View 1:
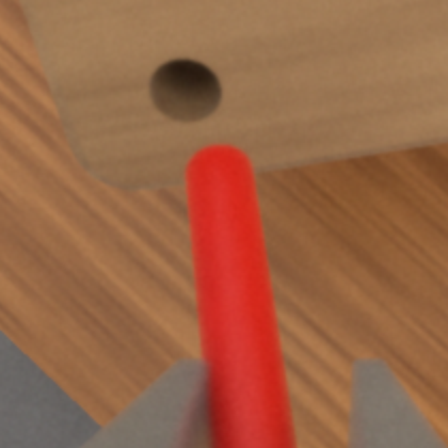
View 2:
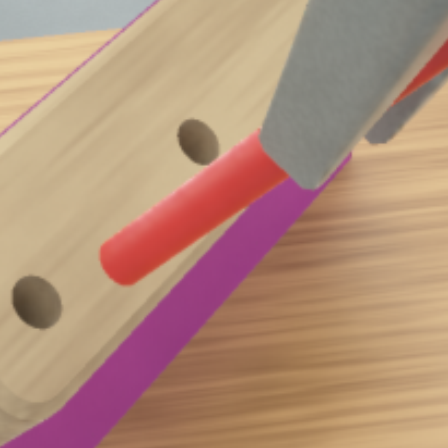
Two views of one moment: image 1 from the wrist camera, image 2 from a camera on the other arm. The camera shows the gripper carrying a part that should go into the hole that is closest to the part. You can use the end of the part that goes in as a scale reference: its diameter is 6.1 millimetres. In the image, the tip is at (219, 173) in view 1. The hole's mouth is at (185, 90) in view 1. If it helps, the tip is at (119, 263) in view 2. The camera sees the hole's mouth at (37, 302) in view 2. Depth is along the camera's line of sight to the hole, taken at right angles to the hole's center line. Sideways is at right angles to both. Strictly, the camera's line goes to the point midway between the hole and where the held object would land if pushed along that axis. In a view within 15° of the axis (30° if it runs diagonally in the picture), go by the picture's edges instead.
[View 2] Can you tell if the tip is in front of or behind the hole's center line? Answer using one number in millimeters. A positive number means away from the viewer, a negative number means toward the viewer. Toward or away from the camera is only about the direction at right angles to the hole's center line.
4
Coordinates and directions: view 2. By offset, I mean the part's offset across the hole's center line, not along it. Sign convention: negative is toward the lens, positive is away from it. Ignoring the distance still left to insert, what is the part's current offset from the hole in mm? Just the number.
4
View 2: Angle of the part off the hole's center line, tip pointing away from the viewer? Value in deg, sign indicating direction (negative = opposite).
-9
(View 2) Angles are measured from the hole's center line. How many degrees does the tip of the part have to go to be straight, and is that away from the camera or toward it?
9°, away from the camera
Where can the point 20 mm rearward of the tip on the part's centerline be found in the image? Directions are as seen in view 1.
(235, 303)
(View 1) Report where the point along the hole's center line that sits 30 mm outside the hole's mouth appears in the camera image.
(146, 273)
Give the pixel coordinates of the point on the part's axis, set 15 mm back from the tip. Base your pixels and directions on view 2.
(202, 203)
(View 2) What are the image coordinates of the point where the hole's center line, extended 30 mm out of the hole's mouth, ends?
(172, 203)
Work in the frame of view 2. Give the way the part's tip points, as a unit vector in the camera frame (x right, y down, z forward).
[-0.61, 0.37, 0.70]
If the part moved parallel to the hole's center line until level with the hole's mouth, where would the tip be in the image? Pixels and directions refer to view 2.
(68, 299)
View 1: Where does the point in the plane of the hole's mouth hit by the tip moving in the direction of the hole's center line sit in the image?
(230, 106)
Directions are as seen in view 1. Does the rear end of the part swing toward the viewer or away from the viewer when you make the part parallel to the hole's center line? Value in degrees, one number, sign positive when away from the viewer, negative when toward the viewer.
2
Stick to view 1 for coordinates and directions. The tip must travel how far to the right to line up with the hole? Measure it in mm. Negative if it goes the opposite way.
-5
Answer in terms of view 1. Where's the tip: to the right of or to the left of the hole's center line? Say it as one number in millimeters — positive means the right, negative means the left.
5
